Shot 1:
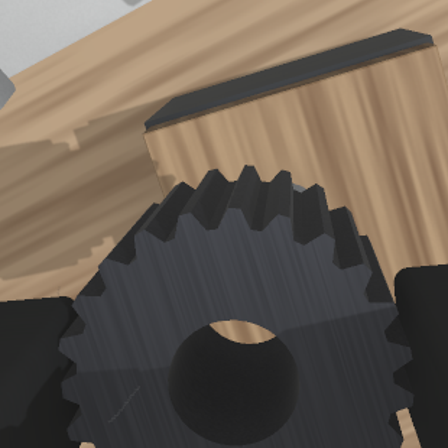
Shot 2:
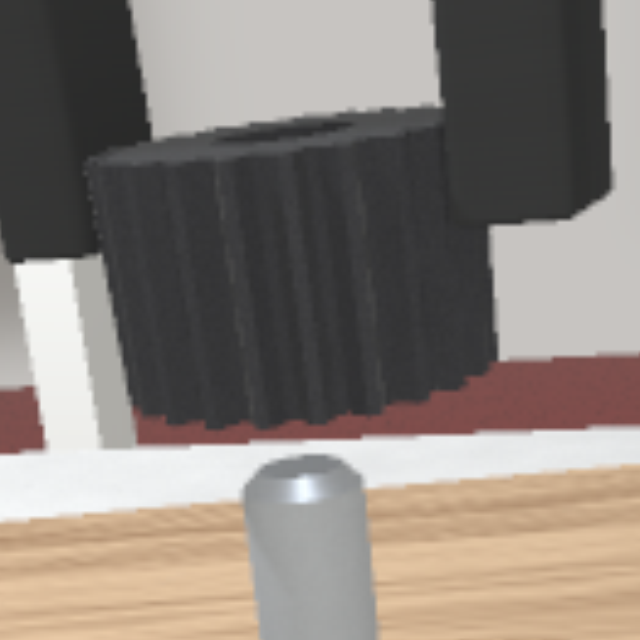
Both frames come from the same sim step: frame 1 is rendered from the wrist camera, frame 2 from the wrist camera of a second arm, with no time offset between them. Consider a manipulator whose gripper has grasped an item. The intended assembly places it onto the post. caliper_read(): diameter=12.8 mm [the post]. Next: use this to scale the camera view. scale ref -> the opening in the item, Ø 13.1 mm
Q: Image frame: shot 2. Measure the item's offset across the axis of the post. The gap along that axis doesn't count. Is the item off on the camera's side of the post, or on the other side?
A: the camera's side

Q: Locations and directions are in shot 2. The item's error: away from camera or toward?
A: Toward the camera.

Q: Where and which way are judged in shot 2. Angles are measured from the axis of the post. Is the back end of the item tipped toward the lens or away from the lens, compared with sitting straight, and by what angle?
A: Toward the lens, 3.3°

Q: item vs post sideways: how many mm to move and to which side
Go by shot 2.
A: 2.3 mm, left

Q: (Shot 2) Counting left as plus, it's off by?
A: -2.3 mm
